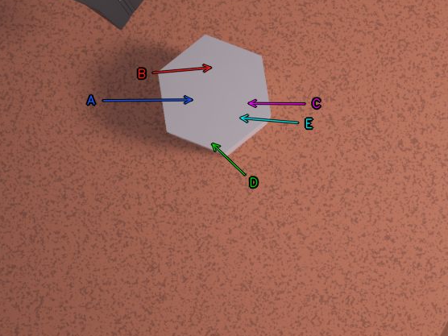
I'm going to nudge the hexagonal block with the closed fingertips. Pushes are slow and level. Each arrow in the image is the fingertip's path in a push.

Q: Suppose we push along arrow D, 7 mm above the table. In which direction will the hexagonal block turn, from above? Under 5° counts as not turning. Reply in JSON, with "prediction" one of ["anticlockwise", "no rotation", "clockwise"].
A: {"prediction": "clockwise"}
